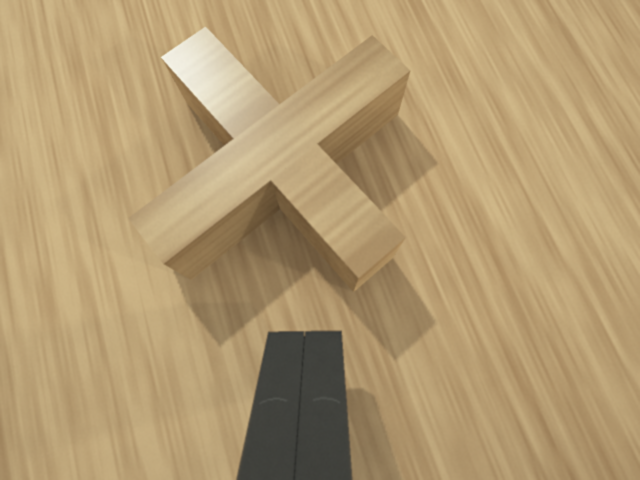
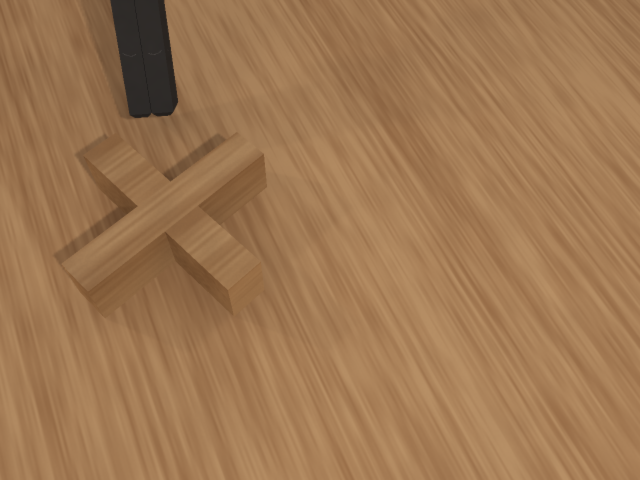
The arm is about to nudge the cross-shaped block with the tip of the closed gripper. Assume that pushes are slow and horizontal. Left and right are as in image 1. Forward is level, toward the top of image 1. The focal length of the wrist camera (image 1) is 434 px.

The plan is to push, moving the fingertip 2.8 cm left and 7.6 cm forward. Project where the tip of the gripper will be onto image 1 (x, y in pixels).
(220, 115)

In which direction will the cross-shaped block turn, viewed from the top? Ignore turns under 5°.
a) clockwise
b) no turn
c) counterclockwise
a
